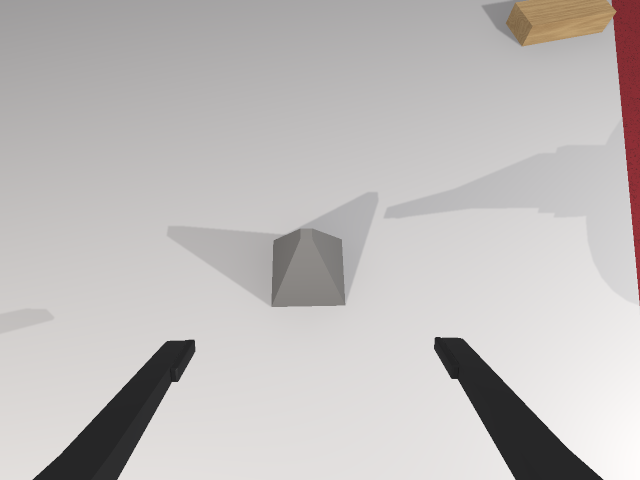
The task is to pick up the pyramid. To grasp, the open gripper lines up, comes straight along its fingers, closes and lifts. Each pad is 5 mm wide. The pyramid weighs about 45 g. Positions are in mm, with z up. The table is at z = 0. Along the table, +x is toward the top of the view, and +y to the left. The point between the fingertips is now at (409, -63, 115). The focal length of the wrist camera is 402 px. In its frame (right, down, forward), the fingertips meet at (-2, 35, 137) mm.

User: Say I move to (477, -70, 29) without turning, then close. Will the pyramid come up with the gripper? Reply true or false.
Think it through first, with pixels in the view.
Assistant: Open fingertips: (260, 260) and (393, 260)
Their height above the table: 29 mm
Way in: clear.
The fingers overlap it by 11 mm from their tips.
Width at the pads: 27 mm
Once gripped, the pads press on it about 20° from head-on.
Weight: about 45 g
Center of mass: (307, 262)
The pads can hold that.
Answer: true

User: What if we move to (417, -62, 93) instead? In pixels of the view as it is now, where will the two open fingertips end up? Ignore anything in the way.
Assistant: (210, 335) and (413, 333)

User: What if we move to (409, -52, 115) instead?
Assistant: (161, 344) and (400, 342)

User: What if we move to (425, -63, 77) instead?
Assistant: (223, 324) and (406, 322)

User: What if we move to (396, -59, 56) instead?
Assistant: (217, 400) and (395, 398)
